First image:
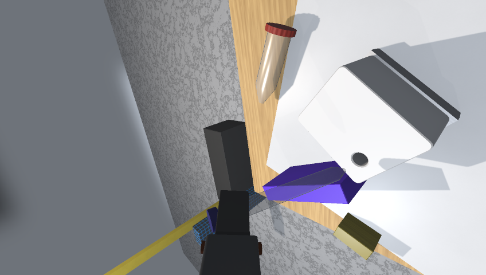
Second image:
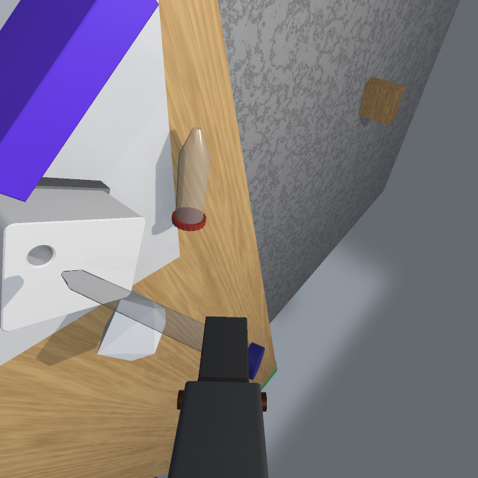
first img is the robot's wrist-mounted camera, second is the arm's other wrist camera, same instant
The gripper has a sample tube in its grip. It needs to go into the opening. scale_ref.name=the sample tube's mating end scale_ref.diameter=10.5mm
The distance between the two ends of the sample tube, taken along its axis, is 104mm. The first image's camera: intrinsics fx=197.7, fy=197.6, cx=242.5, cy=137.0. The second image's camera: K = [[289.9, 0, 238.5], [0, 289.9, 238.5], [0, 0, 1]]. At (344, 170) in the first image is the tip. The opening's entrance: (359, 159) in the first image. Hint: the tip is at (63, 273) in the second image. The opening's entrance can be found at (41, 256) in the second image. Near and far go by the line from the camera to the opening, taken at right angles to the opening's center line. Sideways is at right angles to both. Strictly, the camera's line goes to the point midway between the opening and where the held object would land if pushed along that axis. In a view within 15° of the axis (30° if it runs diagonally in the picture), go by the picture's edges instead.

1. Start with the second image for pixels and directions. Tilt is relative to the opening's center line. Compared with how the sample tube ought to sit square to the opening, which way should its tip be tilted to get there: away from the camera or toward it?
Away from the camera
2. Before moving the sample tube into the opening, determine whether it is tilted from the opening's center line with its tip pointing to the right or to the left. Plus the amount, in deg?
Left, 16°
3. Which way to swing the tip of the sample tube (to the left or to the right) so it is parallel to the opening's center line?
Right
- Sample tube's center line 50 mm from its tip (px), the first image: (289, 190)
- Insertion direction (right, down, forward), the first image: [0.76, -0.37, 0.54]
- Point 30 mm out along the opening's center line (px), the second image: (67, 286)
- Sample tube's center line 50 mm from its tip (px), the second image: (145, 311)
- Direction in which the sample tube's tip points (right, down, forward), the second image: [-0.91, -0.30, 0.30]
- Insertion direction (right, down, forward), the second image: [-0.75, -0.43, 0.50]
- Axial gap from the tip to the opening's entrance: 20.5 mm
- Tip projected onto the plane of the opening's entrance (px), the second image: (45, 254)
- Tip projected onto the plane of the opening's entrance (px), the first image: (356, 158)
